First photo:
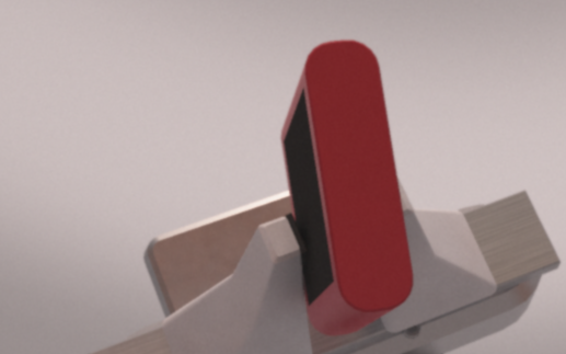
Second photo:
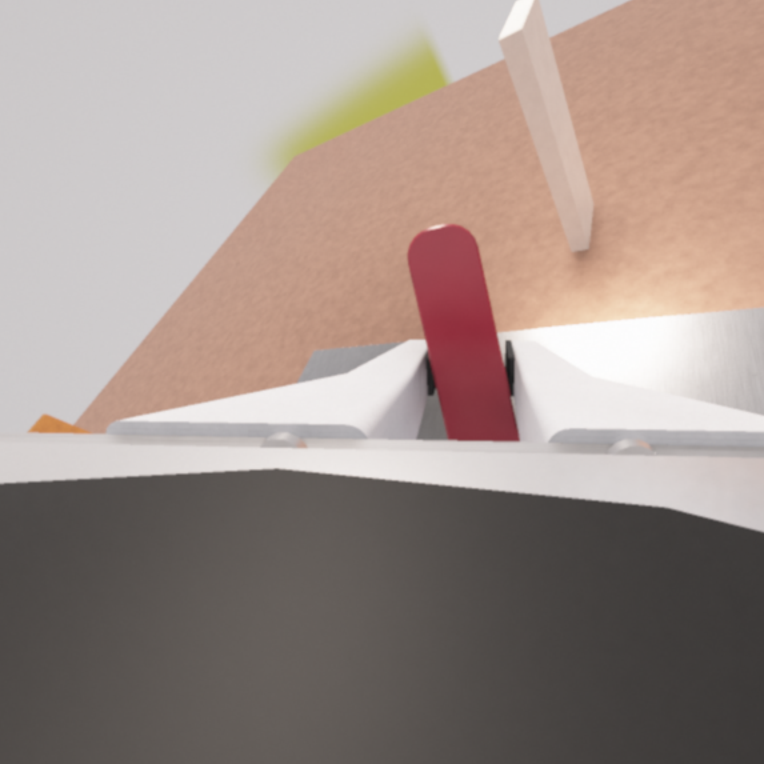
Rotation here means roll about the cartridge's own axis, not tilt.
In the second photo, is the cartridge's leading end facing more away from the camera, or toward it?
Away
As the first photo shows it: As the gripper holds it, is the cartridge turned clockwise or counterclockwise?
Clockwise
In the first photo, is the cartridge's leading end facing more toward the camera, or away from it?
Toward
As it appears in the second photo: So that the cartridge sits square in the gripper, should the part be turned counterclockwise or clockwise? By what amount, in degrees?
13 deg clockwise
